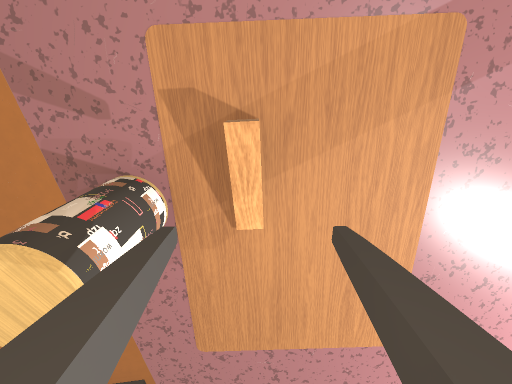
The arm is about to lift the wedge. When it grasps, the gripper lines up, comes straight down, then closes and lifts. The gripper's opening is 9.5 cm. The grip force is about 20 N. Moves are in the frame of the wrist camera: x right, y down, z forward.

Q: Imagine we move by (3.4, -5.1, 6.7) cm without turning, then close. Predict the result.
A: A finger hits the wedge on the way in.

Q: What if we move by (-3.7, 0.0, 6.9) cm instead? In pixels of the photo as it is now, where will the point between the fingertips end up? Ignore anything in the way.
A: (213, 220)

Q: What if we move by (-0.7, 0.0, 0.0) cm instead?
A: (243, 233)

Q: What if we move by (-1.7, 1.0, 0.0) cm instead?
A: (226, 249)

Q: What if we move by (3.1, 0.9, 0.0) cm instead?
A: (305, 248)

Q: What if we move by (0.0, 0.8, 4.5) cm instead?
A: (255, 234)

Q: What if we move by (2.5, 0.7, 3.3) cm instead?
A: (288, 234)

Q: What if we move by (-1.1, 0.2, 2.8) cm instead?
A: (239, 229)

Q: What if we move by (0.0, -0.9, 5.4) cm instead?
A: (255, 211)
